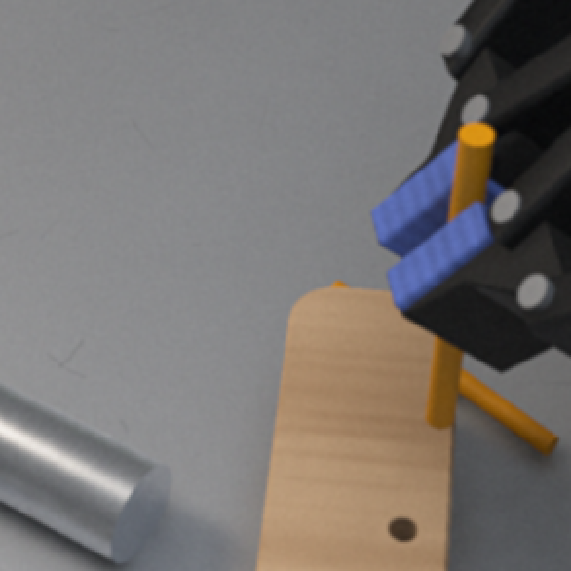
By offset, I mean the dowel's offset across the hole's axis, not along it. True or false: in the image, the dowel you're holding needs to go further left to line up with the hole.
True

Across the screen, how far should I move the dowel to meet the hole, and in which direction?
3.5 mm to the left

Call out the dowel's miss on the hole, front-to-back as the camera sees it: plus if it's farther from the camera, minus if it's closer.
+3.8 mm

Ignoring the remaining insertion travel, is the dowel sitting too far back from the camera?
Yes.
